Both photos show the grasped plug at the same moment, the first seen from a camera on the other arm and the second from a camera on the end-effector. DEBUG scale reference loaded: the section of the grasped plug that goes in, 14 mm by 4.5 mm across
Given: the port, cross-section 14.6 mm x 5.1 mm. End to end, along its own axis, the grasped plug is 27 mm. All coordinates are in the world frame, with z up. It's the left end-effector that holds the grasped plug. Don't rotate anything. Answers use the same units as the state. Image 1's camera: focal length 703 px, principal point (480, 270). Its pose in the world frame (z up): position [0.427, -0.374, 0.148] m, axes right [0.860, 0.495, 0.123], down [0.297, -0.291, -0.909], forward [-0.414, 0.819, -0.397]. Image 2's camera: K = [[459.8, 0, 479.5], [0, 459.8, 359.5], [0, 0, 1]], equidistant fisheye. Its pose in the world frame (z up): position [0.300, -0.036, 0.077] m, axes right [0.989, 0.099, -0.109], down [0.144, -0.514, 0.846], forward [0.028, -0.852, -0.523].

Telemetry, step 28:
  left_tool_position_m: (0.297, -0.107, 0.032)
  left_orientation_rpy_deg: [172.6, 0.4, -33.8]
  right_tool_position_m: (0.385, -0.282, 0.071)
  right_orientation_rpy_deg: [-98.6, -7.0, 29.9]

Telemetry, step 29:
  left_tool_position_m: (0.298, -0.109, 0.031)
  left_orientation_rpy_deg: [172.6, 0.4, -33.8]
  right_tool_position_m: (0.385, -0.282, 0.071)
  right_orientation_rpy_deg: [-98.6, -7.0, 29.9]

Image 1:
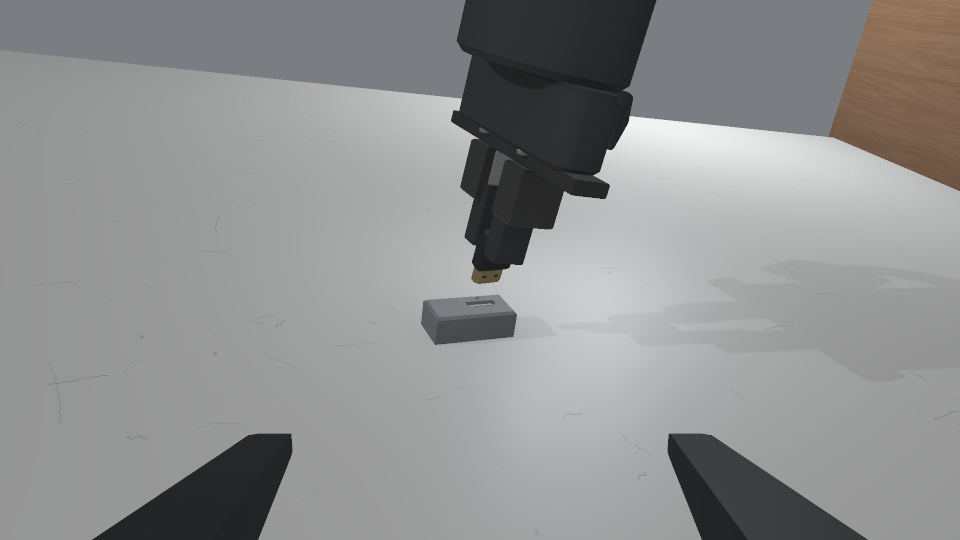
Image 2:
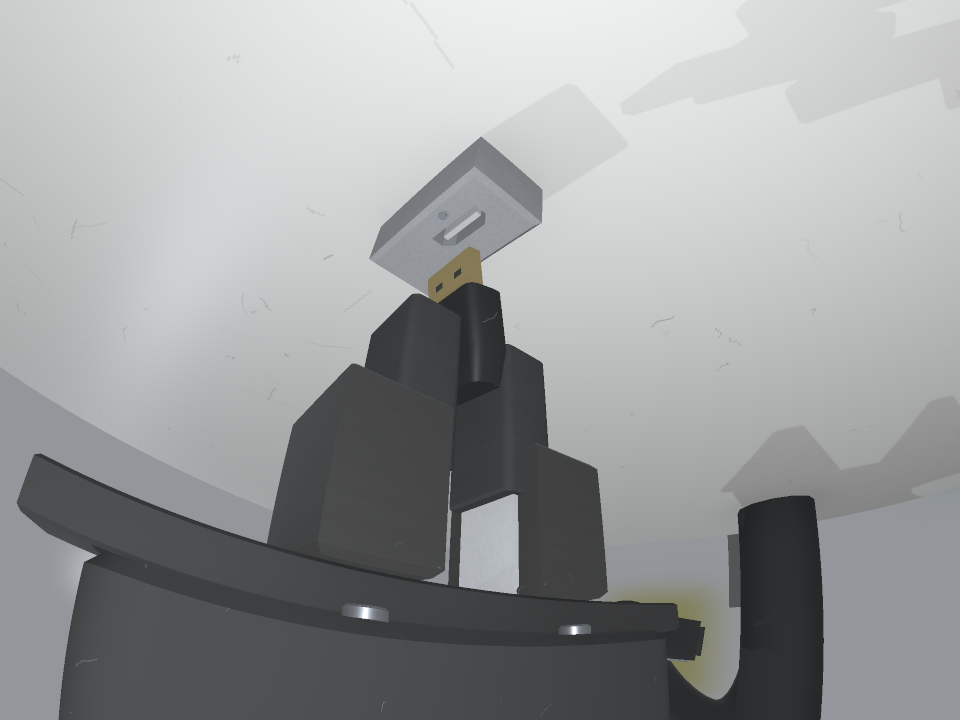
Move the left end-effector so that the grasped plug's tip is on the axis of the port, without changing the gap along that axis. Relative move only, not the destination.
(-0.001, -0.001, 0.000)
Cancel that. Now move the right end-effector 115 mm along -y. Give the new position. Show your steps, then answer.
Now at (0.385, -0.282, 0.071)
Move by (0.000, -0.115, 0.000)
x: 0.385 + 0.000 = 0.385
y: -0.282 - 0.115 = -0.397
z: 0.071 + 0.000 = 0.071
=> (0.385, -0.397, 0.071)
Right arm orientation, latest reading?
[-98.6, -7.0, 29.9]
